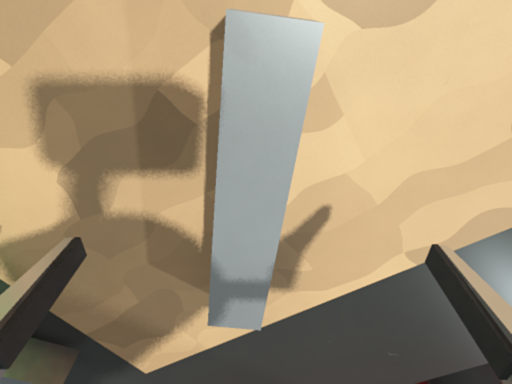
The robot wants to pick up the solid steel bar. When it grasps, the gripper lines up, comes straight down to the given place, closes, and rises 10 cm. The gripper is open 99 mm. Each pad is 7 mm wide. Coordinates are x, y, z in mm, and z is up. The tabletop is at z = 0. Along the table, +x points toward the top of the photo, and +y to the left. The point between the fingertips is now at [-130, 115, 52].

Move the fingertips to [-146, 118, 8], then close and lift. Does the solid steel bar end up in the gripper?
Yes

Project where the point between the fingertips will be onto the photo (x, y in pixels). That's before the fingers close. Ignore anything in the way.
[249, 209]
